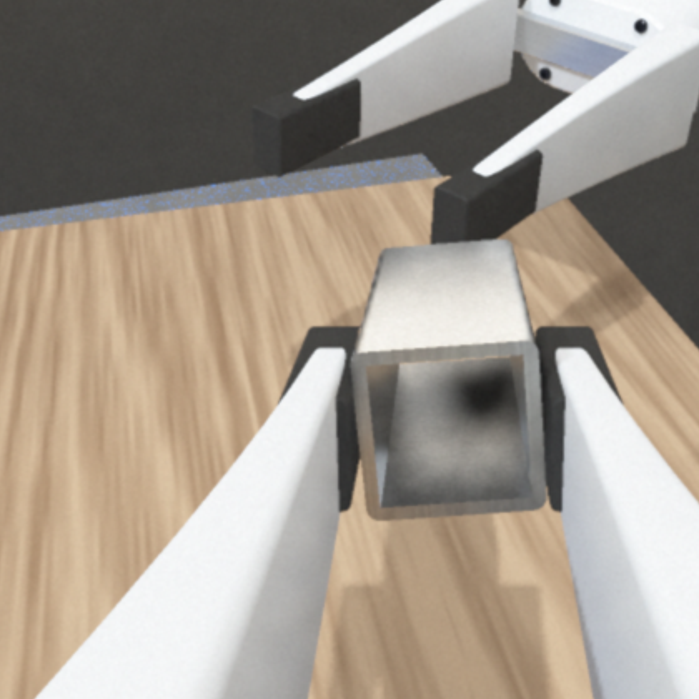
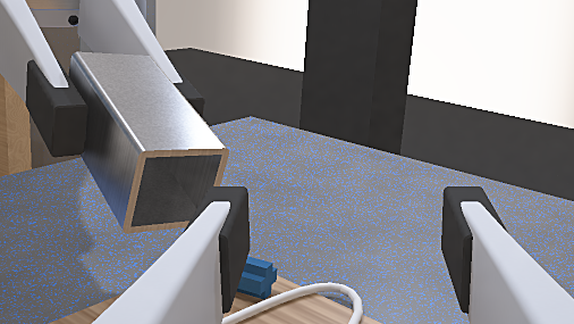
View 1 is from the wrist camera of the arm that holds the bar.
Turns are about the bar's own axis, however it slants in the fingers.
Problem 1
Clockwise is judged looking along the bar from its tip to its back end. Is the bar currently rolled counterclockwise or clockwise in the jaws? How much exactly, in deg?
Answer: 4° clockwise
